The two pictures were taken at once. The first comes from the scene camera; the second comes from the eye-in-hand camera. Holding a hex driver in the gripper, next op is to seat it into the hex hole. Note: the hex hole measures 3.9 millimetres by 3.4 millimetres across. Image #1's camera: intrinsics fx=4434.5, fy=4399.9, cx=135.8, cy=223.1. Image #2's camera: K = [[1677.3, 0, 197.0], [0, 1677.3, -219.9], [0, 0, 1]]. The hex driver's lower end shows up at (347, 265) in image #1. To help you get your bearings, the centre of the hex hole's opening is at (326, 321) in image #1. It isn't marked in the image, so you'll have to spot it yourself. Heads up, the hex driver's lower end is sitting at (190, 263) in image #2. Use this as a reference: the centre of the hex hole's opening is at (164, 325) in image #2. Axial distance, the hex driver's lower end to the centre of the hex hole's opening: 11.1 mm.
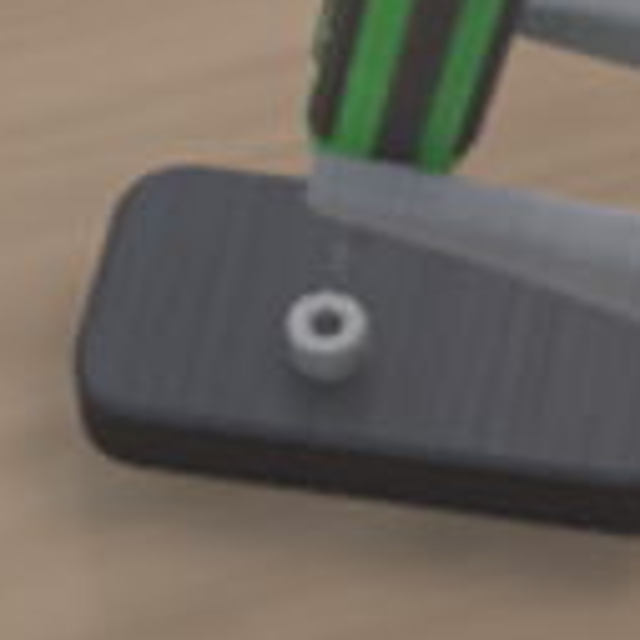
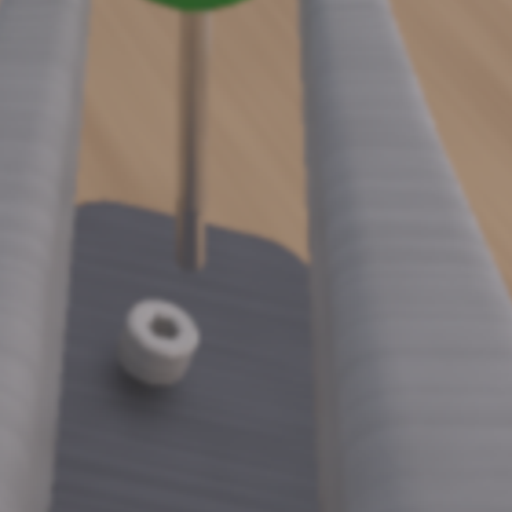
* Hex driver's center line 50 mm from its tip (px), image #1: (395, 95)
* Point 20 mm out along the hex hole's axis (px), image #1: (319, 203)
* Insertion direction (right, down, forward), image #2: [-0.32, 0.87, 0.38]
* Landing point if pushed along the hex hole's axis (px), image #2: (157, 341)
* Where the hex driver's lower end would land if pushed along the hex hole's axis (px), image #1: (350, 330)

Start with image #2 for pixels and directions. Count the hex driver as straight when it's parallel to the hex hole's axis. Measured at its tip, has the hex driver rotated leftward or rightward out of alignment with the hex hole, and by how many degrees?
Rightward, 14°

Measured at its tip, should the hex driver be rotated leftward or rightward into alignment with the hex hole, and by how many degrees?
Leftward, 14°

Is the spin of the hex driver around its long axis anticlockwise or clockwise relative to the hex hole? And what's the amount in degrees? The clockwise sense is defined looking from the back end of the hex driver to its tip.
Hard to tell from this view: probably between 8° clockwise and 34° anticlockwise. I'd look again from closer, or from another side.

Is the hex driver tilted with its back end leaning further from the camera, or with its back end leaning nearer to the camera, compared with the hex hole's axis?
Nearer

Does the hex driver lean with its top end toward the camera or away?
toward

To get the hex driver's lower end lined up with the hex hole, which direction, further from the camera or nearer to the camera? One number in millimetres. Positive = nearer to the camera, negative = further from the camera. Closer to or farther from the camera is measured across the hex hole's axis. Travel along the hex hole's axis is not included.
-2.8

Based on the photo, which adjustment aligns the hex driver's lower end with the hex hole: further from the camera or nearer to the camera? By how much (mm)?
Further, 2.8 mm

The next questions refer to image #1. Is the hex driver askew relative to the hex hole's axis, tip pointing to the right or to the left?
Left

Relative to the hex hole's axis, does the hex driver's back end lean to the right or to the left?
Right
